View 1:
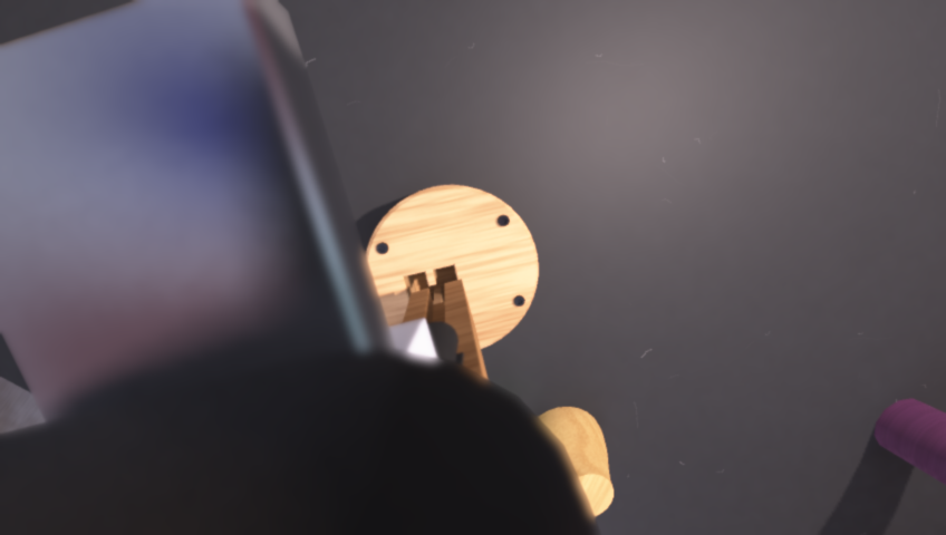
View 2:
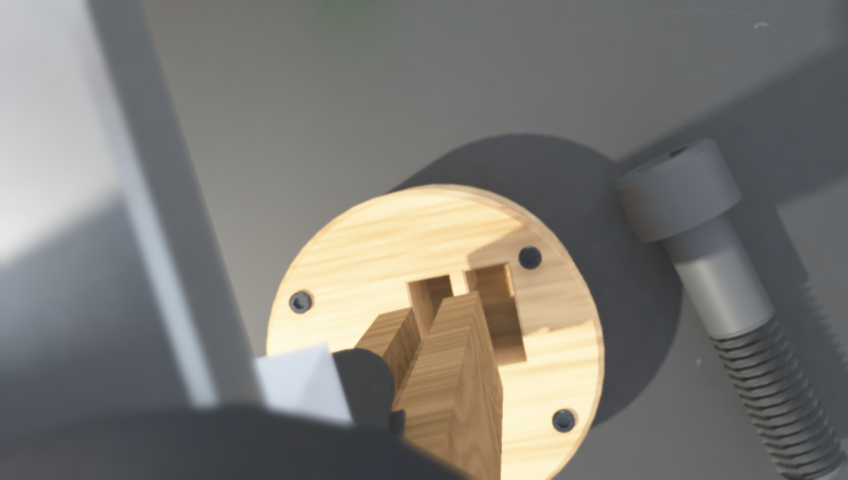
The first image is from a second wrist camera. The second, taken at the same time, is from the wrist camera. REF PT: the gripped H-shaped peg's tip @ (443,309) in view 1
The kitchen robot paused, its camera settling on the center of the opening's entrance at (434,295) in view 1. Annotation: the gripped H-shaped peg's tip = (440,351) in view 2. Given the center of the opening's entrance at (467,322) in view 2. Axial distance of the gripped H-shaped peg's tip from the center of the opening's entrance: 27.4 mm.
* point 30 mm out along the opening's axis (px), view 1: (433,314)
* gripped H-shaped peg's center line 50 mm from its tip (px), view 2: (414,432)
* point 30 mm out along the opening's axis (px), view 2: (459,350)
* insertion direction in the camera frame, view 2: [0.12, -0.11, 0.99]
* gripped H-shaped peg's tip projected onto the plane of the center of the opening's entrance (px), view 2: (450,325)
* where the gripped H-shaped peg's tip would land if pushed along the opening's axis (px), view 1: (443,292)
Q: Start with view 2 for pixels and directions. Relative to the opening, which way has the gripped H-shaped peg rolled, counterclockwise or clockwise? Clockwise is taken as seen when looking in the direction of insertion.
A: counterclockwise
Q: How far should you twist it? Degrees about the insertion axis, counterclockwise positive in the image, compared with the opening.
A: -3
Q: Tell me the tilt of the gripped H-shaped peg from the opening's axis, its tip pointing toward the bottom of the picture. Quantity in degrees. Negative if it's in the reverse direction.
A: -1
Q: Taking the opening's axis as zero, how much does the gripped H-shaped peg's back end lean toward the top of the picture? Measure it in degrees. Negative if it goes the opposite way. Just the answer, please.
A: -1
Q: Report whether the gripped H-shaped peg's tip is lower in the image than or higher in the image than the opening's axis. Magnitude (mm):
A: lower, 1.2 mm
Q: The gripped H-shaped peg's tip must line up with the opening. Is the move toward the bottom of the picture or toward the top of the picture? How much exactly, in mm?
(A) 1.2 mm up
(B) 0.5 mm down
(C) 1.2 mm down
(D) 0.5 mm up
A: A
